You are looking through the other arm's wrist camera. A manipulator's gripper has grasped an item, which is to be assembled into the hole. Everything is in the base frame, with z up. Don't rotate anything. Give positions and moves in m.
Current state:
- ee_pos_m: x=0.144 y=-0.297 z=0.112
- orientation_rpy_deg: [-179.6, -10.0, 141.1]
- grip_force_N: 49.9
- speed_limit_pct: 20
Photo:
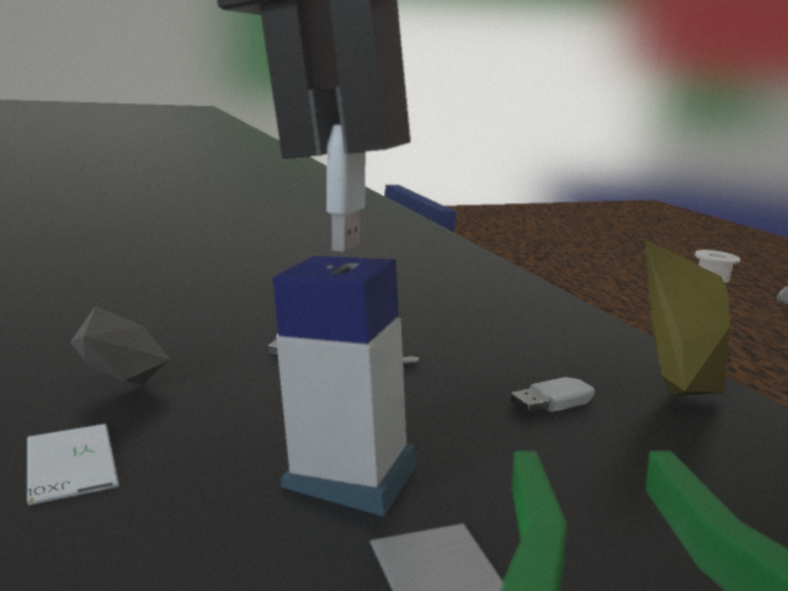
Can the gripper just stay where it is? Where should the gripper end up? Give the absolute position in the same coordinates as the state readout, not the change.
x=0.144 y=-0.297 z=0.112
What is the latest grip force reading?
49.9 N
